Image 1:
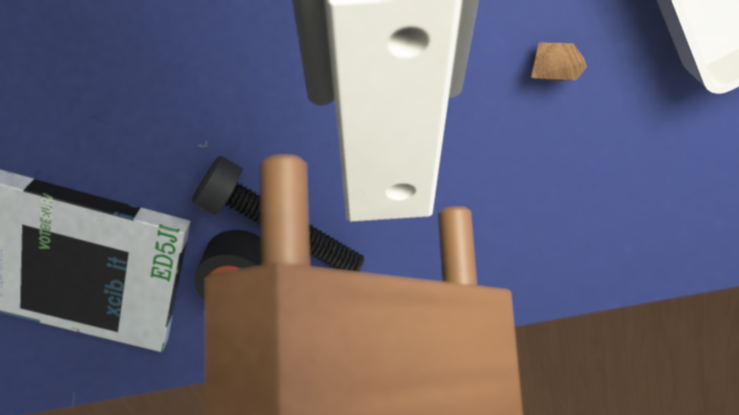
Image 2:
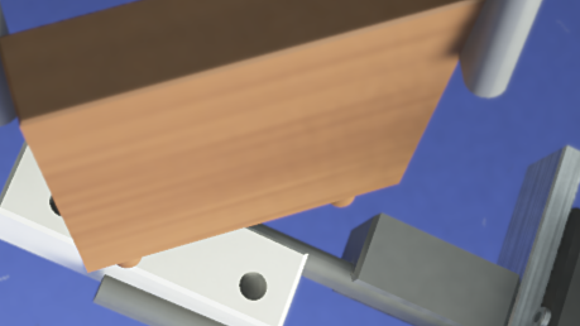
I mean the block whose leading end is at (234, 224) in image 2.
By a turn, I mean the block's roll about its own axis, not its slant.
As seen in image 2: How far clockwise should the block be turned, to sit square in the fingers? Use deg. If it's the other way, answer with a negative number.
13.0

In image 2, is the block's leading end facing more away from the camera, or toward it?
Away

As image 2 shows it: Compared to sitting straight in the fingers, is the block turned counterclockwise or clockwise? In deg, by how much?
Counterclockwise, 13.0°

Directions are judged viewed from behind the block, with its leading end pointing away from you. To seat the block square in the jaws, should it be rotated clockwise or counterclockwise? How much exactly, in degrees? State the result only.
Clockwise, 13.0°
